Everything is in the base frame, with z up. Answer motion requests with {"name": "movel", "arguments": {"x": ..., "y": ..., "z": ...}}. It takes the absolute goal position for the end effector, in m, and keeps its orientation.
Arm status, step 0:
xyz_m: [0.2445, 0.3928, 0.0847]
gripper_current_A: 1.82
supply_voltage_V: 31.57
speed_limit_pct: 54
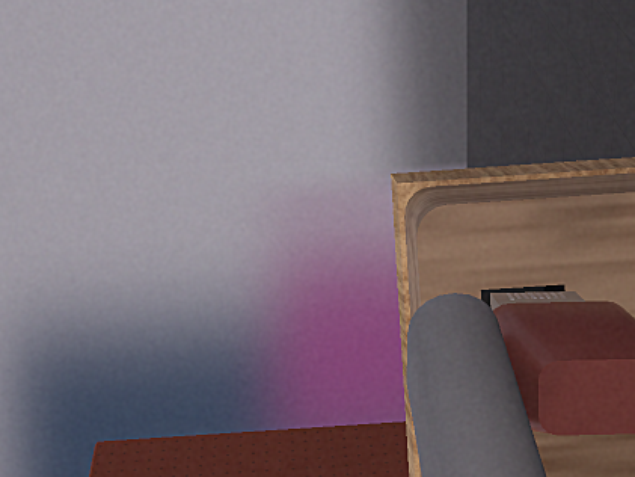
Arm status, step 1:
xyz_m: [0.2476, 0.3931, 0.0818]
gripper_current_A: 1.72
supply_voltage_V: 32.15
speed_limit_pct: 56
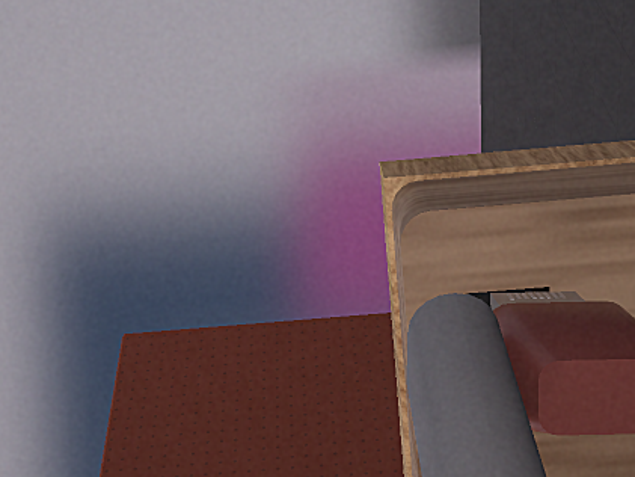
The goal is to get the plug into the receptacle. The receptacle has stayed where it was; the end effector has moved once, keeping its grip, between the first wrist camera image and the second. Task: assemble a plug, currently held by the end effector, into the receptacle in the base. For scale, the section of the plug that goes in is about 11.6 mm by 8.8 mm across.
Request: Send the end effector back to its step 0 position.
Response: {"name": "movel", "arguments": {"x": 0.2445, "y": 0.3928, "z": 0.0847}}
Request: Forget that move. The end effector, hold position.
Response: {"name": "movel", "arguments": {"x": 0.2476, "y": 0.3931, "z": 0.0818}}
